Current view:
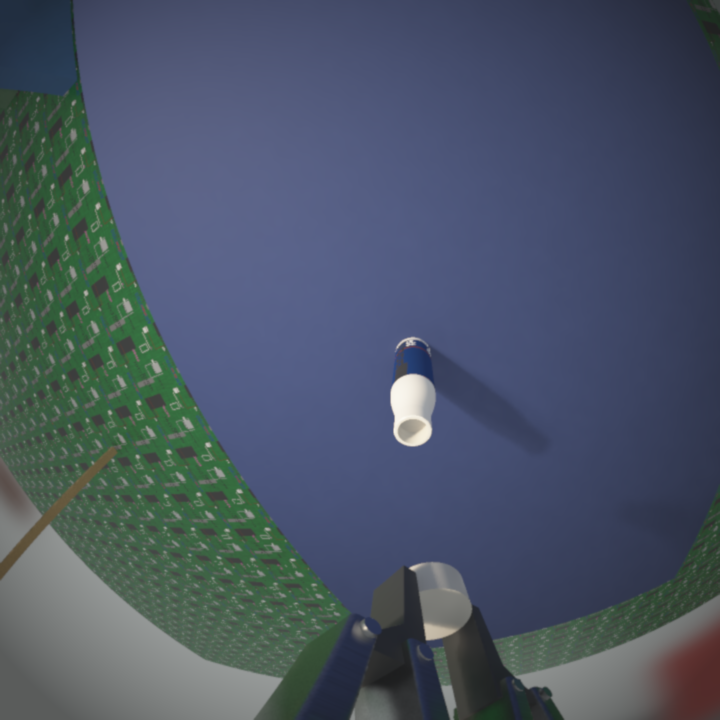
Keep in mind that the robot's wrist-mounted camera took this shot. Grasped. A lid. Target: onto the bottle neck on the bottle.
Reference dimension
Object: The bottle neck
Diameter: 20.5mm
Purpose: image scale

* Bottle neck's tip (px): [412, 431]
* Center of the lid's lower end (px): [427, 588]
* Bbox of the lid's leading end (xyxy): [392, 561, 462, 612]
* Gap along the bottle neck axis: 91 mm
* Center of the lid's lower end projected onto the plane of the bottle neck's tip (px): [425, 437]
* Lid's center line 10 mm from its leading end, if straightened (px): [427, 613]

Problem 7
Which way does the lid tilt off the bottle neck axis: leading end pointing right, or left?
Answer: Left

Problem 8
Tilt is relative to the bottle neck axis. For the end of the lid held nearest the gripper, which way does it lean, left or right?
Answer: right

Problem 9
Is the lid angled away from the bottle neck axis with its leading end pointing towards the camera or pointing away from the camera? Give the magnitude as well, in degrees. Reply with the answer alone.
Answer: Away, 21°

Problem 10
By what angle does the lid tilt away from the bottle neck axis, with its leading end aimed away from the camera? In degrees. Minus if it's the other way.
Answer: 21

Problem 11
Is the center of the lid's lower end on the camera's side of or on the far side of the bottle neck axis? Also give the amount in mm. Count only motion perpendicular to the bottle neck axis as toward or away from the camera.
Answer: Far side, 5 mm
